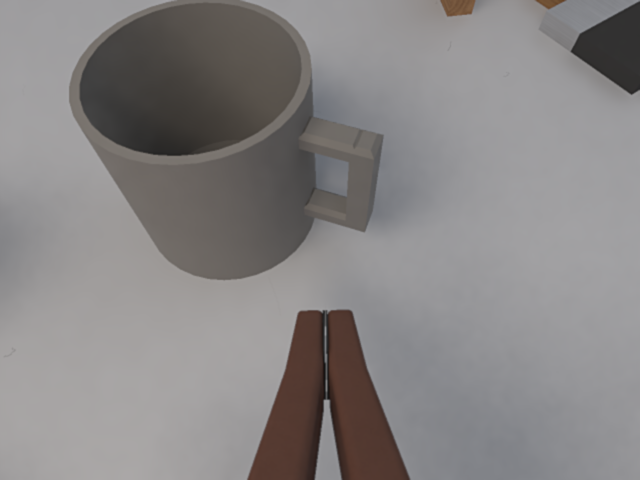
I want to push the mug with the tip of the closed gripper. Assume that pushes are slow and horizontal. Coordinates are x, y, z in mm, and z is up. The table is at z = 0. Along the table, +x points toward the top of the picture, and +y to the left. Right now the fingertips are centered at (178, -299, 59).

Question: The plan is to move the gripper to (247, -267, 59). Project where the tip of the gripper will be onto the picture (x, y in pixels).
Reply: (238, 157)

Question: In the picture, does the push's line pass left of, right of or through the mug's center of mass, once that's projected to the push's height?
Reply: Through it

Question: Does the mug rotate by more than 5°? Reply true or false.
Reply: false

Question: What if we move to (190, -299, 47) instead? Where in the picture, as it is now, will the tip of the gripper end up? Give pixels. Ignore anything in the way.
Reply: (325, 312)

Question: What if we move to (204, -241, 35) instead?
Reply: (170, 287)
